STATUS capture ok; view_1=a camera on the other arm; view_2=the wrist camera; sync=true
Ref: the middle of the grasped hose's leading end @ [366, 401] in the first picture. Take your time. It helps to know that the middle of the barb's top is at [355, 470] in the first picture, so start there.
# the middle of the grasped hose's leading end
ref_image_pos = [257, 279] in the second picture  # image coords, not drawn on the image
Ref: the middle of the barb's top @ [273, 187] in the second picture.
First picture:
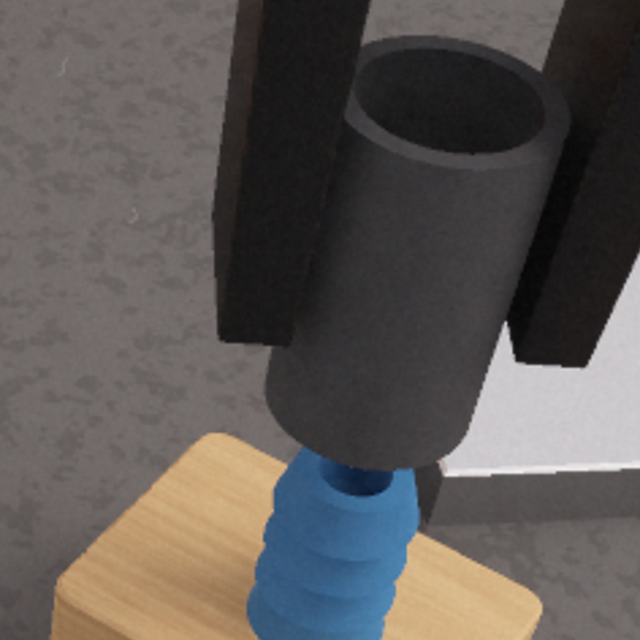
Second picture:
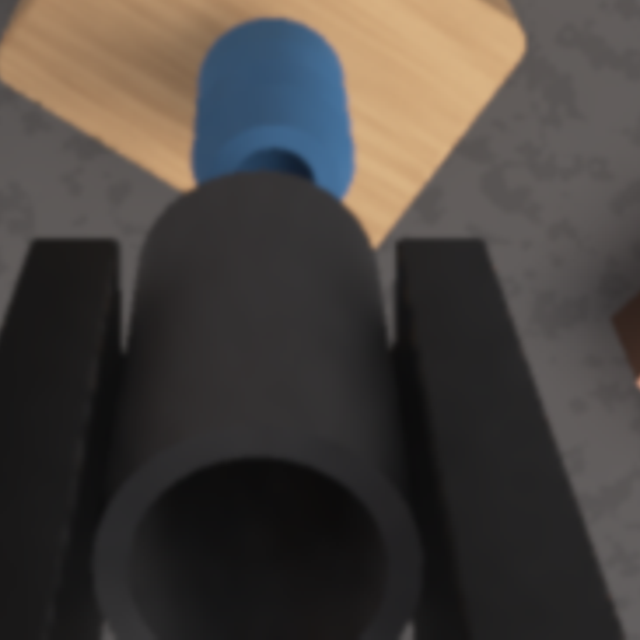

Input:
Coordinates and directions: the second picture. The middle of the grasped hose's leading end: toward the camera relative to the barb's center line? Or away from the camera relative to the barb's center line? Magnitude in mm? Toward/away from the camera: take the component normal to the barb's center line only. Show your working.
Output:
The second picture: leading end at [257, 279], barb at [273, 187]
The first picture: leading end at [366, 401], barb at [355, 470]
Let g be the gap along the axis, d the offset away from the second picture's camera, and s the offset to the right in the second picture
s ≈ -1.5 mm
In the second picture it looks 7.4 mm out along the axis: 0.46 g + 0.89 d + 0.01 s = 7.4
In the first picture it looks 6.6 mm out along the axis: 0.75 g - 0.64 d + 0.18 s = 6.6
Solving: g = 11.3 mm, d = 2.5 mm
Answer: Away, 2.5 mm
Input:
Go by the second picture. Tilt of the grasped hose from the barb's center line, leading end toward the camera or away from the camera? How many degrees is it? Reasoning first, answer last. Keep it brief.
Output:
If it were straight, the grasped hose would be seen about 31° from end-on
It's seen about 31° from end-on
Its tail end leans 31 - 31 = 0°
Answer: 0 degrees
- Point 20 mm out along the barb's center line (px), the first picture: [399, 314]
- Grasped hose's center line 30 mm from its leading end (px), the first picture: [441, 128]
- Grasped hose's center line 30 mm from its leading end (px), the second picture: [257, 538]
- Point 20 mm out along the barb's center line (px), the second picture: [276, 311]
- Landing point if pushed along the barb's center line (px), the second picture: [257, 212]
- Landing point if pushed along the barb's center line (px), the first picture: [343, 486]
